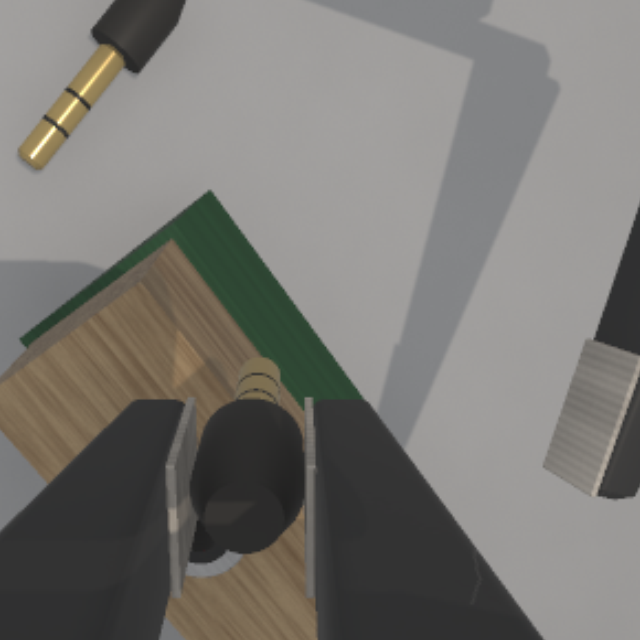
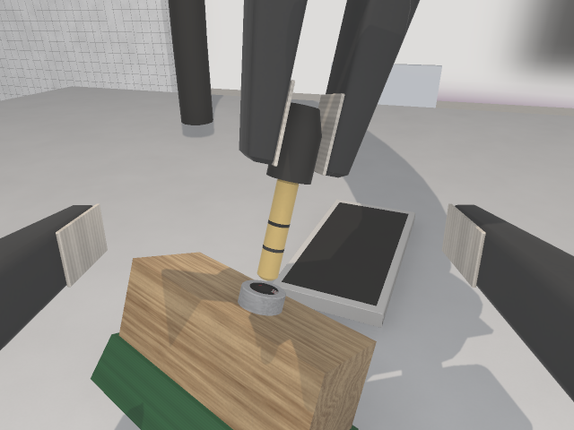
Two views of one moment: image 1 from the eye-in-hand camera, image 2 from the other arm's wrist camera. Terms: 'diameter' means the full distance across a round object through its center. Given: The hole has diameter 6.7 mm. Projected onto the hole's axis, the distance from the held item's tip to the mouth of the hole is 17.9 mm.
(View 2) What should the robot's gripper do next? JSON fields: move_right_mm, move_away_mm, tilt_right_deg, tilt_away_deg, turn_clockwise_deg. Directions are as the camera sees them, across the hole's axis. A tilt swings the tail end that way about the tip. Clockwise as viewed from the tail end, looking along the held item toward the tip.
{"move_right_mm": -0.1, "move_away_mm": 40.0, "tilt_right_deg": 1, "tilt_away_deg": 2, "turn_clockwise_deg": 0}
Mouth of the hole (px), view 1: [198, 535]
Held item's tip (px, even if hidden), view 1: [260, 375]
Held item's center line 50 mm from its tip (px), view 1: [244, 517]
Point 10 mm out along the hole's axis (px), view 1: [192, 563]
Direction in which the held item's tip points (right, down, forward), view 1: [0.01, -0.34, 0.94]
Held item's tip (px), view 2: [266, 277]
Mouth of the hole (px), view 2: [264, 288]
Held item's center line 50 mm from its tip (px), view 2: [304, 106]
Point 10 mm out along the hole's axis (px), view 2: [269, 265]
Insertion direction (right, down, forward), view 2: [-0.23, 0.96, 0.16]
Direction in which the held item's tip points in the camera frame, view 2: [-0.21, 0.96, 0.20]
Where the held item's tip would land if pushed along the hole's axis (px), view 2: [253, 333]
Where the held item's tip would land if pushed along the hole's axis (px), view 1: [266, 340]

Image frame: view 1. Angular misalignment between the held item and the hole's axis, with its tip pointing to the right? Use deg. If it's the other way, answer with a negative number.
-1
